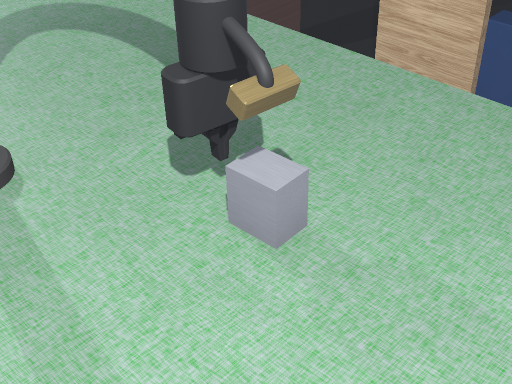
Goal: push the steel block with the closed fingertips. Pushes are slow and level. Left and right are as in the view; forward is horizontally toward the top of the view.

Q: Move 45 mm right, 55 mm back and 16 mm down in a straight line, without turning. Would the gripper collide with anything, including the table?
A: Yes
